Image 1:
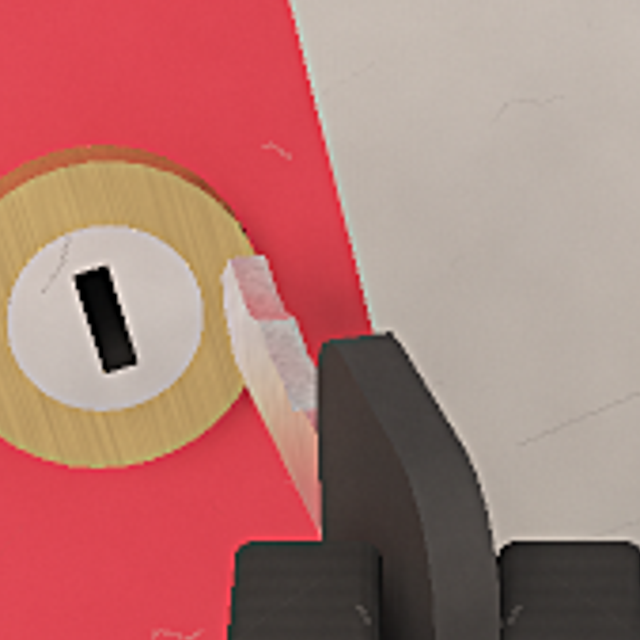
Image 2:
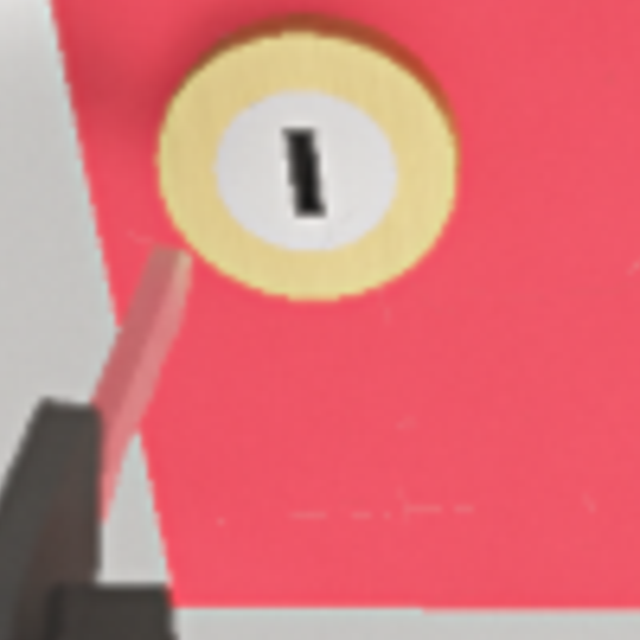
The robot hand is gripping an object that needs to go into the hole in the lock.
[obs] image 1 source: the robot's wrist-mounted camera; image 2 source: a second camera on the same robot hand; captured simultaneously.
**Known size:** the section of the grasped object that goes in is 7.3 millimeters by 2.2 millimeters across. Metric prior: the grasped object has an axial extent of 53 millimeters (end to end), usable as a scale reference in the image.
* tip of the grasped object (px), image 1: (239, 288)
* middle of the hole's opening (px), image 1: (105, 319)
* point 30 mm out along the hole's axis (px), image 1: (174, 525)
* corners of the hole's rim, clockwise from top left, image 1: (72, 275), (107, 264), (138, 363), (104, 374)
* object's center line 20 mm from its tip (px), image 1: (311, 426)
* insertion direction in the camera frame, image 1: [-0.24, -0.53, 0.81]
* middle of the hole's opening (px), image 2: (304, 173)
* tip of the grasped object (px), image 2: (175, 266)
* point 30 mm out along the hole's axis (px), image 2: (236, 426)
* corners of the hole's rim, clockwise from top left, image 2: (282, 129), (315, 126), (326, 216), (294, 217)
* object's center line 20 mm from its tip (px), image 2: (111, 430)
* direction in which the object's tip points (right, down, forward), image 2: [0.27, -0.70, 0.66]
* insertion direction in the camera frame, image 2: [0.24, -0.72, 0.65]
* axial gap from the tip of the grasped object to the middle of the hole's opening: 0.74 cm
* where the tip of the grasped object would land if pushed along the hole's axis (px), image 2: (193, 210)
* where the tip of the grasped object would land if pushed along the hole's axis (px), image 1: (220, 245)

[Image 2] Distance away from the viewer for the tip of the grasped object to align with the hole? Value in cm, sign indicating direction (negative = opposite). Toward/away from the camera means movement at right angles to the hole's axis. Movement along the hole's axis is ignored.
-0.57

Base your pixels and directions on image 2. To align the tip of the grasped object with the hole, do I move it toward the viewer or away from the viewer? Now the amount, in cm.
toward, 0.57 cm

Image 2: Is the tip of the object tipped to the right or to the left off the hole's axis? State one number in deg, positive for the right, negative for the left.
2

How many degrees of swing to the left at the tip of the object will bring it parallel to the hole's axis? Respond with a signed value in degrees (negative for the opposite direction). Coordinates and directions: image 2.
2

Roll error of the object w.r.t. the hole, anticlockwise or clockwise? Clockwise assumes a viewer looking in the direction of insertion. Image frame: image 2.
clockwise

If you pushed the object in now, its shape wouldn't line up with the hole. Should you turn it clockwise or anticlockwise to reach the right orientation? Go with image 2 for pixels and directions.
Turn it anticlockwise.

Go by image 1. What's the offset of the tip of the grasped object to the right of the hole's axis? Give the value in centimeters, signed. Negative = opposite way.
0.90

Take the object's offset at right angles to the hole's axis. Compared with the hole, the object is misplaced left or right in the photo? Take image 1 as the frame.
Right
